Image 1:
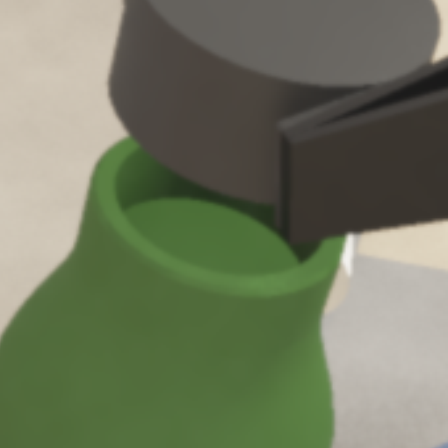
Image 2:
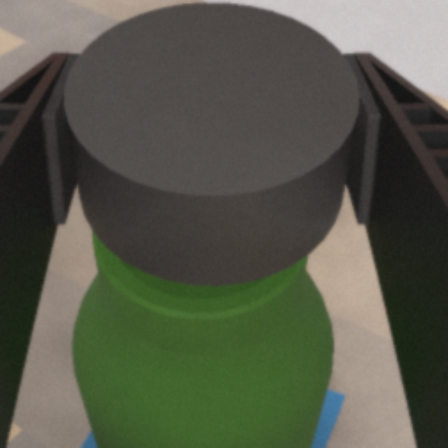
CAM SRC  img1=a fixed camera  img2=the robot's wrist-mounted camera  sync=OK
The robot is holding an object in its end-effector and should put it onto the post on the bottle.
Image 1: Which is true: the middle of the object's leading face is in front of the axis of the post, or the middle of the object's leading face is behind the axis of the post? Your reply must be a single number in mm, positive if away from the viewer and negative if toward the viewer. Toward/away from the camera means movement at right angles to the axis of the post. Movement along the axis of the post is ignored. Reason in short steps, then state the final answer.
Image 1: leading end at (254, 111), post at (221, 203)
Image 2: leading end at (211, 178), post at (201, 224)
Let g be the gap along the axis, d the offset away from image 1's camera, and s the offset to the right in image 1
s ≈ 0.8 mm
In image 1 it looks 13.0 mm out along the axis: 0.81 g + 0.59 d = 13.0
In image 2 it looks 7.1 mm out along the axis: 0.63 g - 0.49 d - 0.6 s = 7.1
Solving: g = 14.1 mm, d = 2.7 mm
So: 2.7
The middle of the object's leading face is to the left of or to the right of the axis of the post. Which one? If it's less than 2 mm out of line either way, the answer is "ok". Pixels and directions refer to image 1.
ok
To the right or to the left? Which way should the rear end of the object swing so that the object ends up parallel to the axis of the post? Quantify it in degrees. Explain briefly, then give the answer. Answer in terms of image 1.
Leading end at (254, 111)
10 mm back along its center line: (272, 48)
If it were straight, that would be at (273, 48)
The difference has a component of 0.5 px to the left
At about 7.61 px/mm, that's 0.5 / 7.61 = 0.1 mm
Its rear end leans asin(0.1 / 10) = 1° that way, so its leading end points to the right
So: 1 degree right
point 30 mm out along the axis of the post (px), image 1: (275, 19)
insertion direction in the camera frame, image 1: [-0.22, 0.66, 0.72]
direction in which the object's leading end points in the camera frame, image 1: [-0.22, 0.66, 0.72]
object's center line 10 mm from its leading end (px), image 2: (211, 131)
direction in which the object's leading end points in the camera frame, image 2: [0.00, 0.81, 0.59]
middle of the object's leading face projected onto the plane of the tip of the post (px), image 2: (211, 235)
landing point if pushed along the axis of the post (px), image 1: (230, 193)
